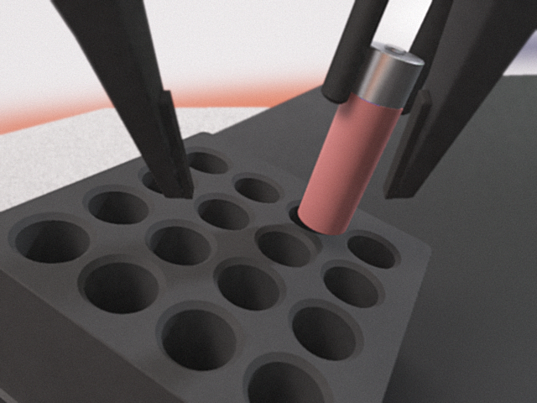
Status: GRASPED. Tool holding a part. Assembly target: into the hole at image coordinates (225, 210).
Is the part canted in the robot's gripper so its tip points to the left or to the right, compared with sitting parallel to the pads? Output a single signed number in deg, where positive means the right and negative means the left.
1

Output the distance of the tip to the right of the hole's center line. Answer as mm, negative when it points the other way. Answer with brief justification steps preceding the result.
Tip at (322, 219), hole at (225, 210)
Gap along the axis ≈ 8.7 mm
Pushed straight in, it lands at (315, 236)
Its miss has a component of 93.3 px to the right
Scale that way ≈ 2.41 px/mm
Offset = 93.3 / 2.41 = 38.7 mm
Answer: 38.7
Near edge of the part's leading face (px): (319, 233)
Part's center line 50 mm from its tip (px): (370, 106)
